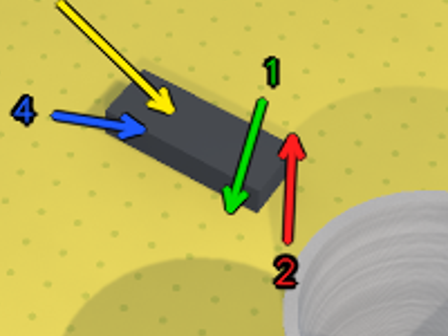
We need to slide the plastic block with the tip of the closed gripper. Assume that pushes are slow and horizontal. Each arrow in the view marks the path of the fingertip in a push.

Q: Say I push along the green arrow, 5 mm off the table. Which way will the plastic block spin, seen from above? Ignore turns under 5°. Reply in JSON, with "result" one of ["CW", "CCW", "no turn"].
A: {"result": "CW"}
